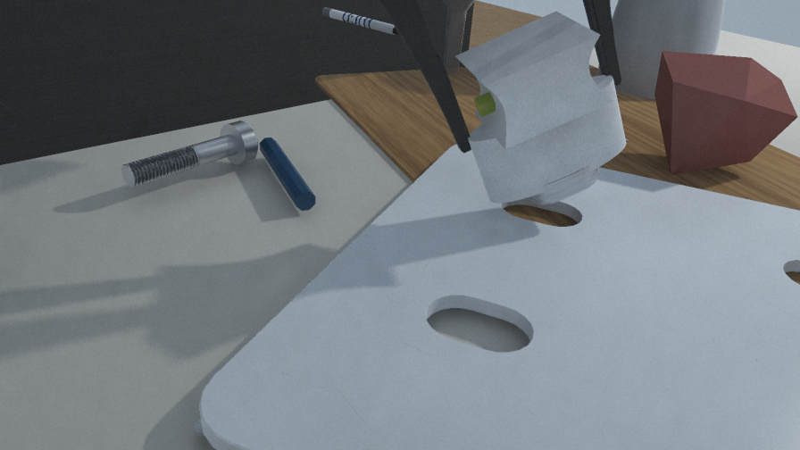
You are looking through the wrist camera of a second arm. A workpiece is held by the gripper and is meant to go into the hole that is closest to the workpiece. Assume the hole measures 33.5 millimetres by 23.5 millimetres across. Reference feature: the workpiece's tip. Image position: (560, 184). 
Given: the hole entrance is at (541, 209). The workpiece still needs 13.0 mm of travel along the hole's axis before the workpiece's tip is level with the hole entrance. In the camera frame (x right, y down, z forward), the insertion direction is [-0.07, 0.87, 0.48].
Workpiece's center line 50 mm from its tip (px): (529, 72)
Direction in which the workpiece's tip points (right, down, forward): [0.35, 0.77, 0.53]
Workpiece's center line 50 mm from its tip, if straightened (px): (586, 59)
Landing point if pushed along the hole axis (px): (555, 212)
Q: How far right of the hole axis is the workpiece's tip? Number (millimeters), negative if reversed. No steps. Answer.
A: 5.7
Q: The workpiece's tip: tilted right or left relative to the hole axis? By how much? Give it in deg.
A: Right, 22°
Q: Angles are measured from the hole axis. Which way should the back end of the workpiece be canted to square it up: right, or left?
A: It should be canted right.
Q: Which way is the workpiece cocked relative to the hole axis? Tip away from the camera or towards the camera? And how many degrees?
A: Away, 12°
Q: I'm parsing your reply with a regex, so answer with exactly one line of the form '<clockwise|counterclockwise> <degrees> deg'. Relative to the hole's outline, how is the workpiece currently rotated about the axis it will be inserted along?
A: counterclockwise 35 deg
